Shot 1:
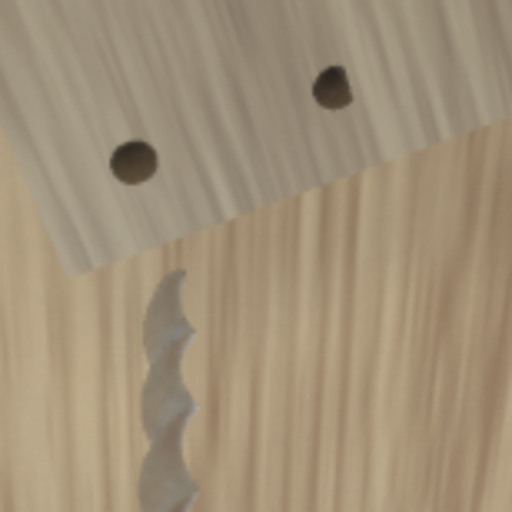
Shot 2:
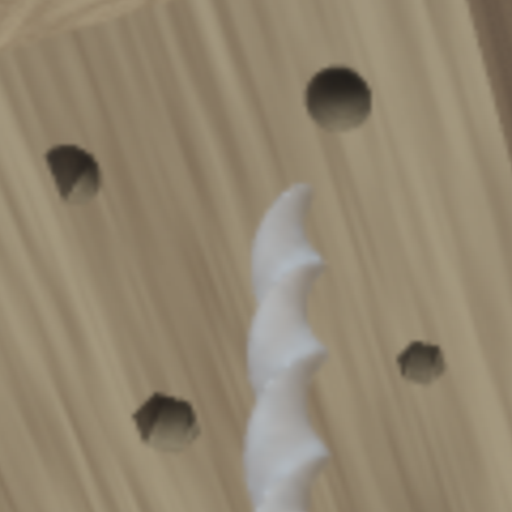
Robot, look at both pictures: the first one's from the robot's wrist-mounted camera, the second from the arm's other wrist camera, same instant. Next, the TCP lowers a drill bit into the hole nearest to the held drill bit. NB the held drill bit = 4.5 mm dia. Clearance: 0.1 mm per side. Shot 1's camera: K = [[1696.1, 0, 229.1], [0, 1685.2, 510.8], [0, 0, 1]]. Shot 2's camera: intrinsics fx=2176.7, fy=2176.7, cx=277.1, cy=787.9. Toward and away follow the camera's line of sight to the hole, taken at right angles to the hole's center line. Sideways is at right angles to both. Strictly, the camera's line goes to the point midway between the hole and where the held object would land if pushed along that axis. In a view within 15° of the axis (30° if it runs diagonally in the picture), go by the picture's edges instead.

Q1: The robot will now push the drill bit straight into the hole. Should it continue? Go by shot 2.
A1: Not yet. Tilt the drill bit's tail end 8.8° to the left, pivoting on its leading end. Shift the drill bit 0.6 mm further from the camera. Then guide it straight in.
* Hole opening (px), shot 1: (134, 162)
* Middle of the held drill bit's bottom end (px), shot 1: (169, 287)
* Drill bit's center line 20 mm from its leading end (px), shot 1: (169, 412)
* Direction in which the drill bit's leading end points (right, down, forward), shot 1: [-0.03, -0.60, 0.80]
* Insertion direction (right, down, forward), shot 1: [-0.18, -0.61, 0.77]
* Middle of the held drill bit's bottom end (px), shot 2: (288, 212)
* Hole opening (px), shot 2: (338, 99)
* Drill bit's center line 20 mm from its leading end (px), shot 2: (288, 362)
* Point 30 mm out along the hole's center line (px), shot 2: (270, 268)
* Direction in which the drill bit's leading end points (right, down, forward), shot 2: [0.01, -0.62, 0.78]
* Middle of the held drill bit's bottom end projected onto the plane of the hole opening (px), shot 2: (338, 90)
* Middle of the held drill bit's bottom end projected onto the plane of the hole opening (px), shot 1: (134, 169)
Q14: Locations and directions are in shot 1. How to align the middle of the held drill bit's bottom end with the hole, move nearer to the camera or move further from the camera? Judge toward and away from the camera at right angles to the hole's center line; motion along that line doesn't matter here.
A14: Nearer
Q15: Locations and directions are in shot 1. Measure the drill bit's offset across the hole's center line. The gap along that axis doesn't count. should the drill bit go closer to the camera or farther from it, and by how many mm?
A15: closer to the camera, 0.7 mm
